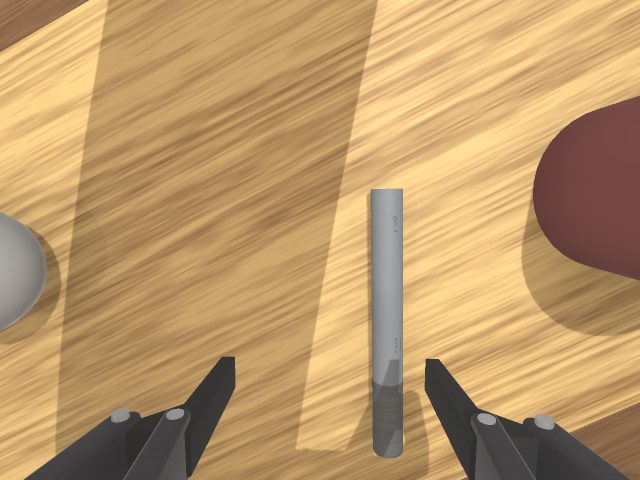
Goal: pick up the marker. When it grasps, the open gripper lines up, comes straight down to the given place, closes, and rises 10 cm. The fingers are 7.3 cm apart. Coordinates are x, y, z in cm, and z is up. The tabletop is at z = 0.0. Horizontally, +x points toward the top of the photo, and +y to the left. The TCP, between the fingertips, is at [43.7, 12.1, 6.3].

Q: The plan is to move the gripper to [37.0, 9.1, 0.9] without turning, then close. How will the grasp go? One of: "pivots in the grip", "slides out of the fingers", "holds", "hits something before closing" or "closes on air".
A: holds

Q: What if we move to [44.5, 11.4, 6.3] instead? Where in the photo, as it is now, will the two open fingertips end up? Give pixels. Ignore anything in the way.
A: [254, 352] and [445, 354]

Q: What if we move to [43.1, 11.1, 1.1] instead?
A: [279, 338] and [420, 339]

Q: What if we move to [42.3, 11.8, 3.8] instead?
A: [255, 375] and [416, 377]

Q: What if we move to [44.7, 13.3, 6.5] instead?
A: [201, 349] and [394, 351]

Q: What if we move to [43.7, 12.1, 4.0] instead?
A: [247, 348] and [412, 350]
